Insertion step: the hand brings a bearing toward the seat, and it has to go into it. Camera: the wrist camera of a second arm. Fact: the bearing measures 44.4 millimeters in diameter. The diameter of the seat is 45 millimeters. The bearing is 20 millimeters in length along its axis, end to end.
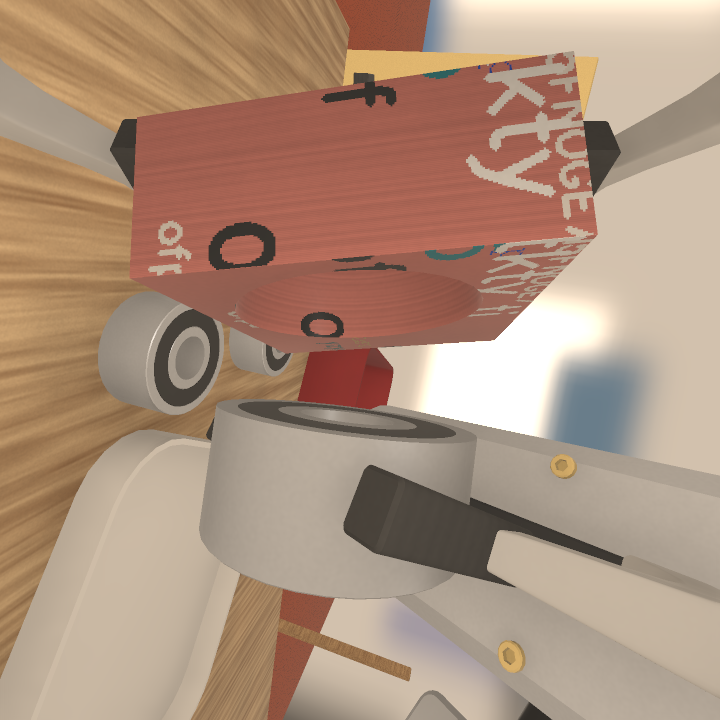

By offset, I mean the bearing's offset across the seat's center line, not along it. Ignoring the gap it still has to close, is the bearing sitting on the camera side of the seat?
Yes
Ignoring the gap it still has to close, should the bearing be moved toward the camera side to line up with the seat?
No
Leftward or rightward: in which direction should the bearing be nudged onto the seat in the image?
Rightward
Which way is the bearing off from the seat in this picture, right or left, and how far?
Left, 3 mm
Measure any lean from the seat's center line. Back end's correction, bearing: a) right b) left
a
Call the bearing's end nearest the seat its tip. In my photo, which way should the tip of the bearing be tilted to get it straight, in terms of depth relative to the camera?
Away from the camera
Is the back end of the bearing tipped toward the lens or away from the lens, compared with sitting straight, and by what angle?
Away from the lens, 7°
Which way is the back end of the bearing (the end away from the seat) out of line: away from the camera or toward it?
Away from the camera
